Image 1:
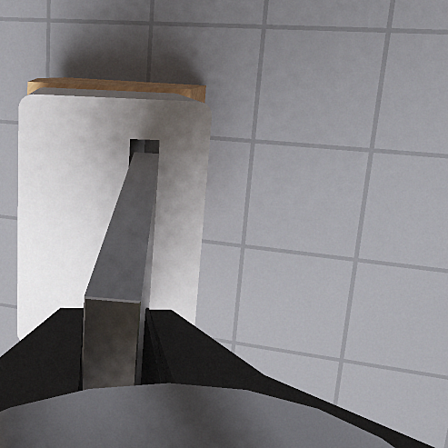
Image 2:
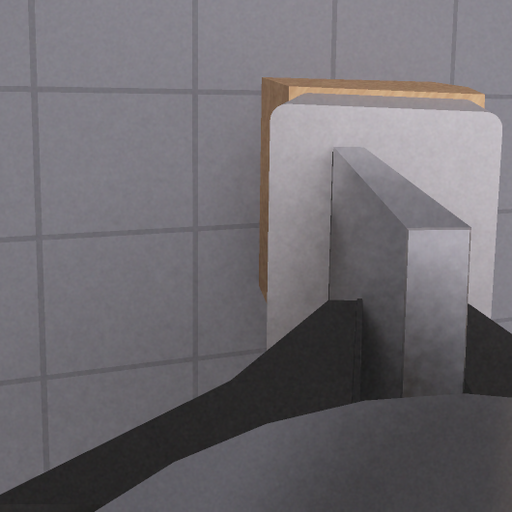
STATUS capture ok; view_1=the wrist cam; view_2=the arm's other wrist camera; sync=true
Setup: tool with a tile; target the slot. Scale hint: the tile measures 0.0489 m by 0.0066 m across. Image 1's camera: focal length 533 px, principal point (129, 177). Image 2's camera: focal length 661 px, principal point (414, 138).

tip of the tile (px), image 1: (141, 239)
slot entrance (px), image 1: (139, 229)
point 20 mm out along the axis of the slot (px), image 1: (148, 254)
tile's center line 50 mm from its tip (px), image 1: (125, 338)
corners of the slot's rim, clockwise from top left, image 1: (130, 138), (159, 140), (149, 312), (121, 312)
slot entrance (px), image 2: (347, 262)
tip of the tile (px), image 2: (345, 256)
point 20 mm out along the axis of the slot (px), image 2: (341, 294)
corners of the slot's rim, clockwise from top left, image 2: (332, 151), (368, 153), (361, 367), (326, 366)
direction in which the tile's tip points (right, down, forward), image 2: [-0.21, -0.09, 0.97]
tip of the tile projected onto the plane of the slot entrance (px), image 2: (346, 252)
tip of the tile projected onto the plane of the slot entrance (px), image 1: (140, 236)
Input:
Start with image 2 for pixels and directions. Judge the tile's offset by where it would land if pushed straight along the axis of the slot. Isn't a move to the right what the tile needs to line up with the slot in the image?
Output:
Yes
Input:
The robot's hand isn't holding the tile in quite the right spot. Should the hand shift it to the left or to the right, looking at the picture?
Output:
It should shift it to the right.
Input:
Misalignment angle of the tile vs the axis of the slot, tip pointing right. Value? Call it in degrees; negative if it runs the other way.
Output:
-9
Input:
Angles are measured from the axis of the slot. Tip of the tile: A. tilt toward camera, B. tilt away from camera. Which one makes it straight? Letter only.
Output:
A
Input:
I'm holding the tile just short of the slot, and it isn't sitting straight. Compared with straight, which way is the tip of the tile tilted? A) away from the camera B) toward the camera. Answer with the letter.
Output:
A
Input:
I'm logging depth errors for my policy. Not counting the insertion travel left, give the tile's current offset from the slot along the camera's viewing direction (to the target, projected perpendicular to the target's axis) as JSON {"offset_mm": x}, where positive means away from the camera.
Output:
{"offset_mm": -2}
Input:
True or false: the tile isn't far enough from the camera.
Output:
True
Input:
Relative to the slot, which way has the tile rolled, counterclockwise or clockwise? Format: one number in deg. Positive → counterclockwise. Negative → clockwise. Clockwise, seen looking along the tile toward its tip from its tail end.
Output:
0
